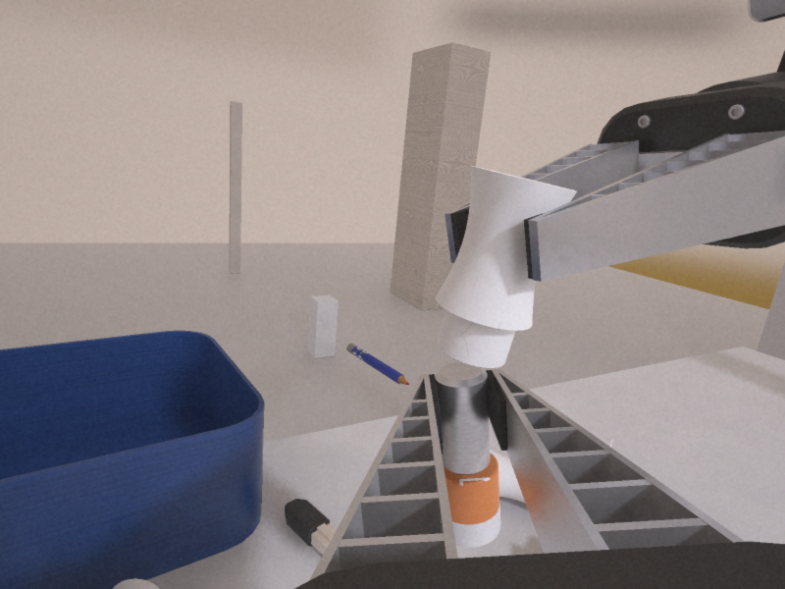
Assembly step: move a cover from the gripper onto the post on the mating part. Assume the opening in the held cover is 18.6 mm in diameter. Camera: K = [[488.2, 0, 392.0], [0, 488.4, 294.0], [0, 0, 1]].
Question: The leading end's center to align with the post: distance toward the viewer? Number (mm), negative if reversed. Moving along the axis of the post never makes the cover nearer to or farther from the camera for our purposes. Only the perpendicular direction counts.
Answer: -4.1

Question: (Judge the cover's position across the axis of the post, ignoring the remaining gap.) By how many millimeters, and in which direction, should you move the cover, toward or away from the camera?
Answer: 4.1 mm away from the camera

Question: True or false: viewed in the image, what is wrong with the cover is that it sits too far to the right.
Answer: True

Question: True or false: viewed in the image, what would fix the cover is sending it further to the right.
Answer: False

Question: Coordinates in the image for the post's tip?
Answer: (460, 370)

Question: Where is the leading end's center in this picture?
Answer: (470, 351)

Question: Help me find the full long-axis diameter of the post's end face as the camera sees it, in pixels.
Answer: 42

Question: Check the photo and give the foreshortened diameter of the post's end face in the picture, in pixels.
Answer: 18

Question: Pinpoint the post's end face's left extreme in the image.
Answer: (439, 371)

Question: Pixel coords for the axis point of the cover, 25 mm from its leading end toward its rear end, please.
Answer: (492, 279)

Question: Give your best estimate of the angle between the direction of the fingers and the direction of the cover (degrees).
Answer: 71

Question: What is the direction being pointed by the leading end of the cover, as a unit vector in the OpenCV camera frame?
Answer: [-0.22, 0.93, 0.29]

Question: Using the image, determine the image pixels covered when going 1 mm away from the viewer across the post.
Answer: 1.3

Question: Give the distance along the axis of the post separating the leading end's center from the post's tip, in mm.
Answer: 8.5

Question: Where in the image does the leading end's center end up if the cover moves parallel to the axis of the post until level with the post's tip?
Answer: (471, 375)

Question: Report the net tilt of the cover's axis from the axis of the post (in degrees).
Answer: 18
